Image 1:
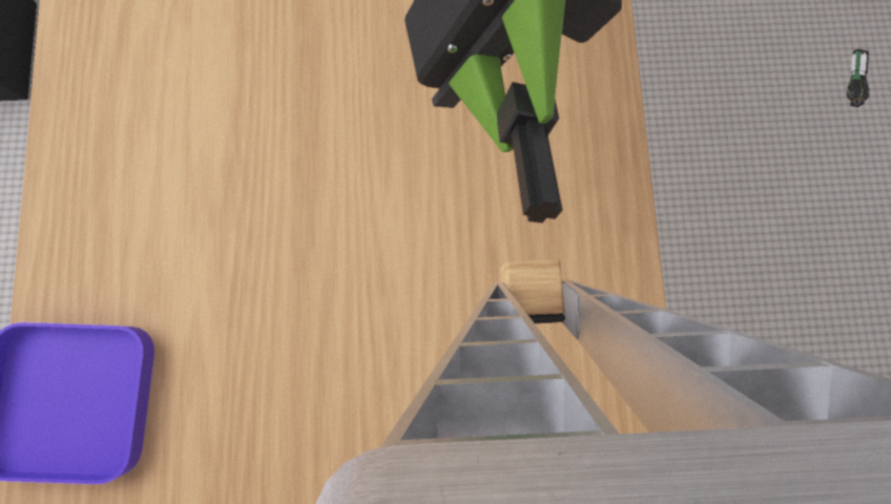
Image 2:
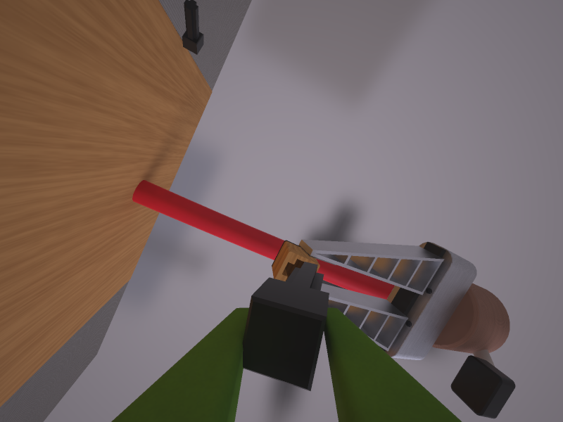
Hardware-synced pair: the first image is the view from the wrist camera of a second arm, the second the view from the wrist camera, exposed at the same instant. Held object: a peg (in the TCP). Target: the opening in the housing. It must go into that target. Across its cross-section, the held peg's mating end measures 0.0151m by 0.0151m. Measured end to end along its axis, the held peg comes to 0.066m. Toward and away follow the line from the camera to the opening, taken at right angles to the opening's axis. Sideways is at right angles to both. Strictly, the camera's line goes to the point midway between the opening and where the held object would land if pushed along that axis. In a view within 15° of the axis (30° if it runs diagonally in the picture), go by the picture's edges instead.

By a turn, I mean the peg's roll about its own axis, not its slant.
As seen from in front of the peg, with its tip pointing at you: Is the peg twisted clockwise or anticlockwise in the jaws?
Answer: anticlockwise
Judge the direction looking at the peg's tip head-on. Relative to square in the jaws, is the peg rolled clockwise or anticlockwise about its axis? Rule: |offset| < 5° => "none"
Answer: anticlockwise
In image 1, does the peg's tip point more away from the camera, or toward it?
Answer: toward
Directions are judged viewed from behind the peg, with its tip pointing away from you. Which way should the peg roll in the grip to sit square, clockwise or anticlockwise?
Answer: anticlockwise
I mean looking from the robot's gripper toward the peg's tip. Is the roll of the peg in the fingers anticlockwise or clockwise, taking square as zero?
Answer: clockwise
